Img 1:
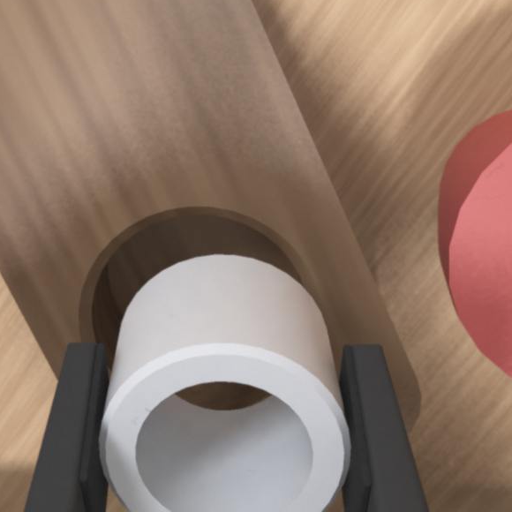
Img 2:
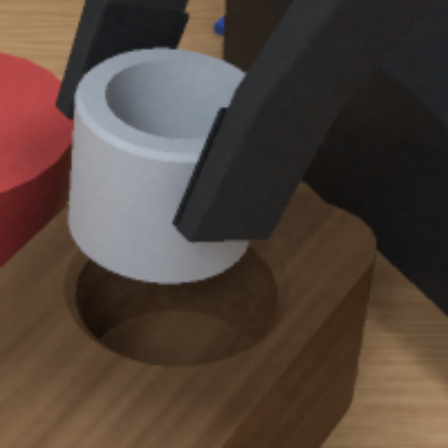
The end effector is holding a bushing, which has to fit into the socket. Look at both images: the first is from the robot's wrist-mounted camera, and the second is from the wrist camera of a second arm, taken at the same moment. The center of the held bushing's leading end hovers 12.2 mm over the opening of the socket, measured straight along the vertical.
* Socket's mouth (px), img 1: (199, 323)
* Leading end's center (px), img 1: (222, 349)
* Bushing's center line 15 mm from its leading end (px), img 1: (223, 407)
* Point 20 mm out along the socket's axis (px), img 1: (196, 379)
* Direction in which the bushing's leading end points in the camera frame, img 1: [0.07, -0.36, 0.93]
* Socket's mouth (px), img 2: (176, 284)
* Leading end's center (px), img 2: (159, 223)
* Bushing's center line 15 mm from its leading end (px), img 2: (168, 152)
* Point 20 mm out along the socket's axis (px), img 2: (177, 199)
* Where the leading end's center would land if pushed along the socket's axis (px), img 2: (159, 273)
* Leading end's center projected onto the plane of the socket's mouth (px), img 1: (222, 317)
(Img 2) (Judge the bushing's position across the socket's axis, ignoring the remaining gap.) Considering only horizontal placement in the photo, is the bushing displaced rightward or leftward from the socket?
It's displaced leftward.
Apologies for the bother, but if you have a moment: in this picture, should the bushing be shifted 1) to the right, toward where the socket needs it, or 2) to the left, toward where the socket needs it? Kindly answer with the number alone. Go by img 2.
1
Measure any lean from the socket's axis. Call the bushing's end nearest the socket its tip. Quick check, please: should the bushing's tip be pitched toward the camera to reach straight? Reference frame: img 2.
No
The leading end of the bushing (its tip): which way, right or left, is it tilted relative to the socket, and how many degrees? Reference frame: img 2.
Left, 5°
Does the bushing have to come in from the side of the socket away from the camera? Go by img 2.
Yes
